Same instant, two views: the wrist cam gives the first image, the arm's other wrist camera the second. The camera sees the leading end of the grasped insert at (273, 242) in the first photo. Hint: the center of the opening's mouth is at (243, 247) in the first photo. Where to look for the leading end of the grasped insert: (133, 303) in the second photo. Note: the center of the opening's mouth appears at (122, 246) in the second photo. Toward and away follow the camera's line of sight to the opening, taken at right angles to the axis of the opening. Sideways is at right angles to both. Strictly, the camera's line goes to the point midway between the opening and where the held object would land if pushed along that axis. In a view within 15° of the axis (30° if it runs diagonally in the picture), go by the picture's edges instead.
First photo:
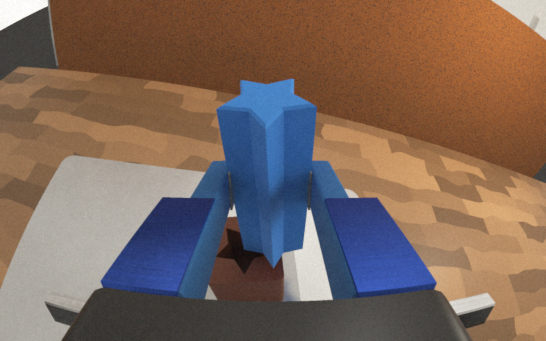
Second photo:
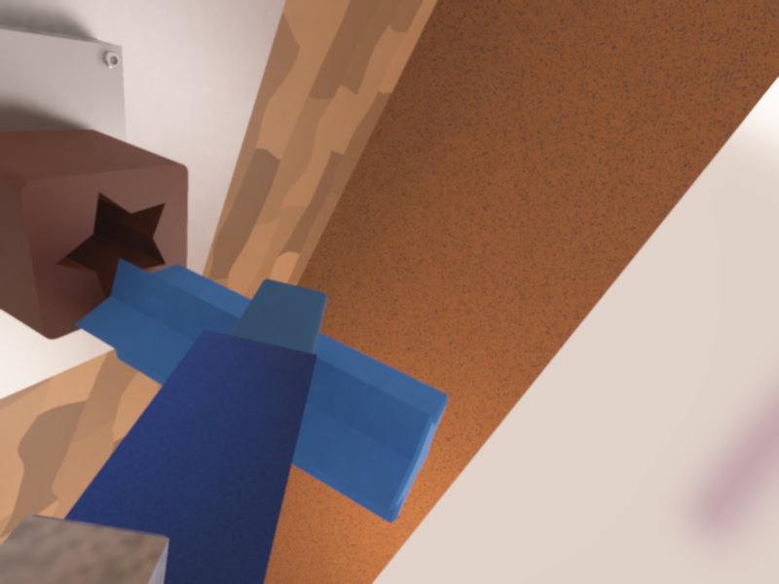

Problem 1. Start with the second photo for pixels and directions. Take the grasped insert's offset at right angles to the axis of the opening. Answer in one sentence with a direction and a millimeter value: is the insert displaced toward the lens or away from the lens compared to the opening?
It is displaced 15 mm away from the lens.
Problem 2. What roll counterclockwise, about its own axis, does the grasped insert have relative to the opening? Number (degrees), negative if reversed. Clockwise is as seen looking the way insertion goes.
-5
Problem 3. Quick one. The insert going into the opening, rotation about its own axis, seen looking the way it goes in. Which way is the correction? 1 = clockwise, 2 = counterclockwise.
2
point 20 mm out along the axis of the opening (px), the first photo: (240, 233)
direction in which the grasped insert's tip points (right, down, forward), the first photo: [0.03, 0.70, 0.72]
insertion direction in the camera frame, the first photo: [0.03, 0.70, 0.72]
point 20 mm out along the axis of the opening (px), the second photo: (161, 265)
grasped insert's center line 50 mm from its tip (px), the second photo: (232, 357)
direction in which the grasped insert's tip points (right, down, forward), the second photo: [-0.88, -0.37, 0.30]
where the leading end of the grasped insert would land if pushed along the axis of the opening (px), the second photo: (124, 299)
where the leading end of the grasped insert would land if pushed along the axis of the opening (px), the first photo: (273, 245)
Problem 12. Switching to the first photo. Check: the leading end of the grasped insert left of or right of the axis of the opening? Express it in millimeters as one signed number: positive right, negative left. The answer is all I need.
23
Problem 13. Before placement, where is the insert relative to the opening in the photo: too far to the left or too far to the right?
It's too far to the right.
